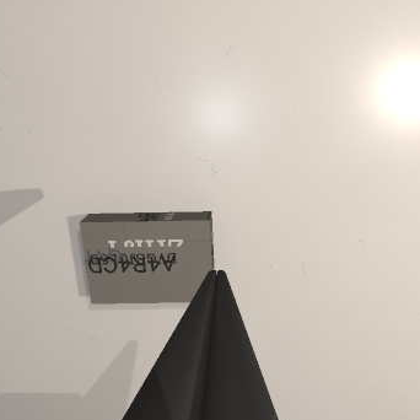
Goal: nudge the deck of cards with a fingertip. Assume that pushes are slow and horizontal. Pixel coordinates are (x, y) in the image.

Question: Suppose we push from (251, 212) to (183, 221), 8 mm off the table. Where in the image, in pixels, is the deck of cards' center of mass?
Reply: (151, 257)

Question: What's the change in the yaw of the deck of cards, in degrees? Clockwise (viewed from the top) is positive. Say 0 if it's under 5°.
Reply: -11
